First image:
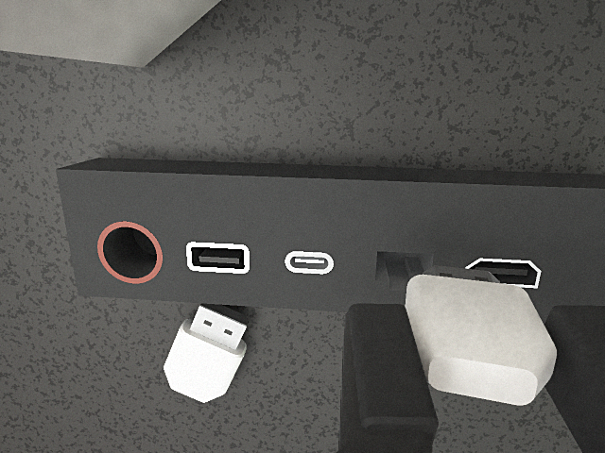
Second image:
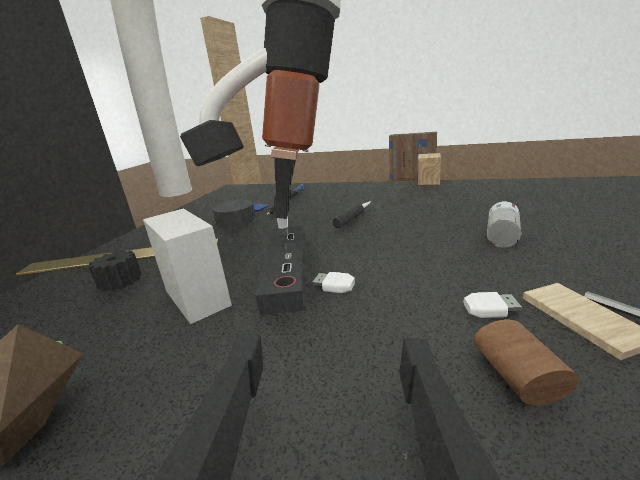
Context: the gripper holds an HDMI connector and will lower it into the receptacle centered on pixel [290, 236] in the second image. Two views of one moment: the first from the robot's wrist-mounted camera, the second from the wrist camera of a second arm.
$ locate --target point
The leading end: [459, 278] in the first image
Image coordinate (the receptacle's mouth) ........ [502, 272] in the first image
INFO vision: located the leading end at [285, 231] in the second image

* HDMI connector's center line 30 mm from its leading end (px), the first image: [480, 379]
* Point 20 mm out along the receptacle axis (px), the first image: [546, 323]
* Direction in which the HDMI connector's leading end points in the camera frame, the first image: [0.27, -0.28, 0.92]
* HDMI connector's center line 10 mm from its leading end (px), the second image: [283, 222]
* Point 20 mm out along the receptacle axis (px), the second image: [287, 216]
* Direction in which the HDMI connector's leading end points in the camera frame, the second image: [0.10, 0.83, 0.55]
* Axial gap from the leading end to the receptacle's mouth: 10.2 mm
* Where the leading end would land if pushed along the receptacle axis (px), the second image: [286, 241]
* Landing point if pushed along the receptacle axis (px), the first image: [447, 257]

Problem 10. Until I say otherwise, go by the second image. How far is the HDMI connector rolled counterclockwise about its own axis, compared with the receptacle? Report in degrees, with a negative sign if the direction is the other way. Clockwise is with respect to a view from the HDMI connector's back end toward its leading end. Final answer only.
1

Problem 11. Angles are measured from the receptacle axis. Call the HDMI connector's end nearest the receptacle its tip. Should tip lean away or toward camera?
toward

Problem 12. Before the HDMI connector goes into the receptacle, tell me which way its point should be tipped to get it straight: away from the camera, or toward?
Toward

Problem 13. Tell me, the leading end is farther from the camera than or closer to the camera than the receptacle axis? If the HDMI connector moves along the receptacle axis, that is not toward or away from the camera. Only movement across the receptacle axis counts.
Closer

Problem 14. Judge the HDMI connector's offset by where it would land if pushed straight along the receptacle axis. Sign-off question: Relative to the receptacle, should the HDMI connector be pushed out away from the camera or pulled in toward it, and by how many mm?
Out away from the camera, 11.8 mm

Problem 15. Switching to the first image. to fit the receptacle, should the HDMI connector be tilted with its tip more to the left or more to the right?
left
